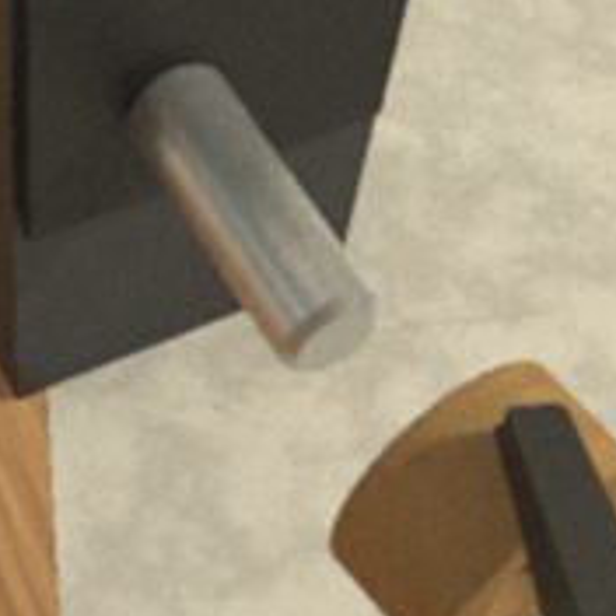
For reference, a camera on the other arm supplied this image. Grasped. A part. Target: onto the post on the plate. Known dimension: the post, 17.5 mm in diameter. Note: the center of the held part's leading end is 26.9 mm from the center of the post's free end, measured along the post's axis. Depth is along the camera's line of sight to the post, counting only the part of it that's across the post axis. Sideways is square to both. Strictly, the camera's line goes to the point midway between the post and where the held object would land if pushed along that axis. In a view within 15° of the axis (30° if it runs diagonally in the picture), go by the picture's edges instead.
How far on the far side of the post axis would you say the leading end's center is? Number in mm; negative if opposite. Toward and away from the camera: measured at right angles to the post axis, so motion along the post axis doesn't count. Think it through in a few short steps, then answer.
Leading end at [439, 464], post at [336, 341]
Gap along the axis ≈ 26.9 mm
Pushed straight on, it lands at [339, 319]
Its miss has a component of 16.4 px nearer to the camera
Scale that way ≈ 2.99 px/mm
Offset = 16.4 / 2.99 = 5.5 mm
Answer: -5.5

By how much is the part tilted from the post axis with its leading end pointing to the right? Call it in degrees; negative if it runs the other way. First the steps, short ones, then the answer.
Leading end at [439, 464]
10 mm back along its center line: [487, 515]
If it were straight, that would be at [478, 521]
The difference has a component of 10.2 px to the right
At about 7.44 px/mm, that's 10.2 / 7.44 = 1.4 mm
Its tail end leans asin(1.4 / 10) = 8° that way, so its leading end points to the left
Answer: -8

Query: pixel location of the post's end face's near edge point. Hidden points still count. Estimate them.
[325, 325]

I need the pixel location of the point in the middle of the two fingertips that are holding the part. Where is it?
[485, 499]

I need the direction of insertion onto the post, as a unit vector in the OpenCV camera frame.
[-0.47, -0.76, 0.45]
